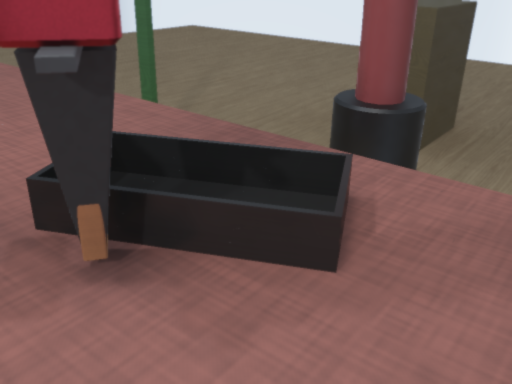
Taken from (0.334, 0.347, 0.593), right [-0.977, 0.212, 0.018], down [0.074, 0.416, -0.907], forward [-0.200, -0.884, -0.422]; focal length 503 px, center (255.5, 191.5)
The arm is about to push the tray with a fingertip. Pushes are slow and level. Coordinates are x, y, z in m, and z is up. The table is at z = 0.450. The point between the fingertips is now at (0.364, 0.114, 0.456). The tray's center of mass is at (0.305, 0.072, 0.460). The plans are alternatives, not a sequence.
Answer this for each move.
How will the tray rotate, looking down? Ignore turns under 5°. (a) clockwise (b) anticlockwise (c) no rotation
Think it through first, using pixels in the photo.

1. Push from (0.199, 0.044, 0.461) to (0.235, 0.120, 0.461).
Center of mass: (202, 198)
Path: (349, 168) to (339, 224)
Looking along the push, its line passes 0.084 m left of the center of mass.
Pushing on the left turns it clockwise.
Answer: a

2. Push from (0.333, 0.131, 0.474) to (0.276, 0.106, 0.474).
Center of mass: (202, 198)
Path: (157, 228) to (260, 197)
Looking along the push, its line passes 0.042 m right of the center of mass.
Pushing on the right turns it counterclockwise.
Answer: b

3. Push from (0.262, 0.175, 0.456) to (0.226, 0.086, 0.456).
Center of mass: (202, 198)
Path: (325, 297) to (332, 204)
Looking along the push, its line passes 0.078 m right of the center of mass.
Pushing on the right turns it counterclockwise.
Answer: b

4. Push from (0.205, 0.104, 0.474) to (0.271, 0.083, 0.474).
Center of mass: (202, 198)
Path: (380, 188) to (260, 181)
The line of the push goes through the center of mass.
That leaves almost no lever to turn it.
Answer: c

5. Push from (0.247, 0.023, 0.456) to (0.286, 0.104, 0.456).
Center of mass: (202, 198)
Path: (274, 168) to (242, 227)
Looking along the push, its line passes 0.031 m left of the center of mass.
Pushing on the left turns it clockwise.
Answer: a

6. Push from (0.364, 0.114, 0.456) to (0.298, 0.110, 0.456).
Center of mass: (202, 198)
Path: (96, 250) to (222, 235)
Looking along the push, its line passes 0.039 m right of the center of mass.
Pushing on the right turns it counterclockwise.
Answer: b
